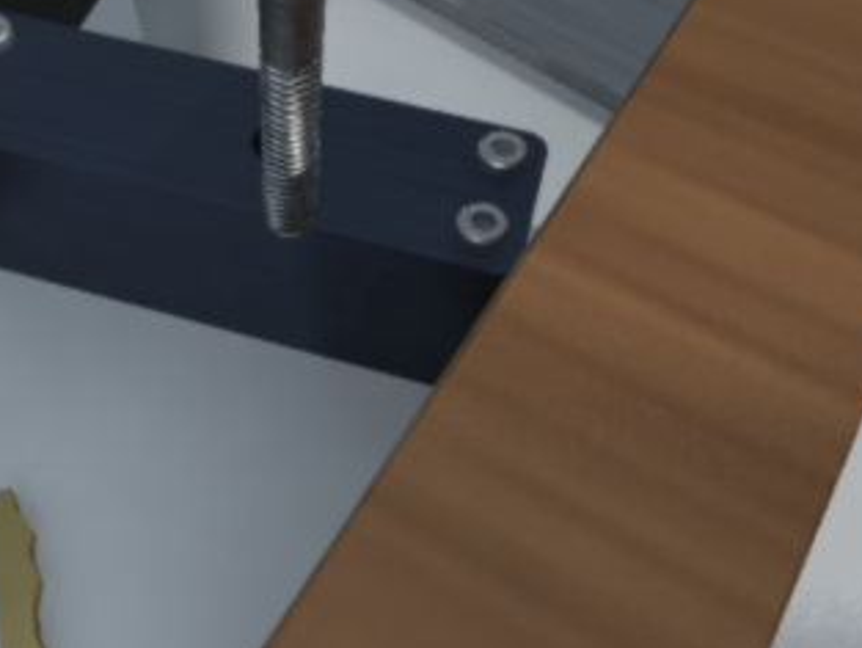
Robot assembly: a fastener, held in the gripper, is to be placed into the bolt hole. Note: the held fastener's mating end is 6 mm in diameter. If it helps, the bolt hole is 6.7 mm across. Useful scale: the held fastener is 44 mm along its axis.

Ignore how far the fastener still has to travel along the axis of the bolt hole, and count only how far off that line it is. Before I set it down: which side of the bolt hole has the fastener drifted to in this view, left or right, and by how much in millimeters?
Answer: Right, 1.4 millimeters
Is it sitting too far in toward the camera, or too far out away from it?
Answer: Too far in toward the camera
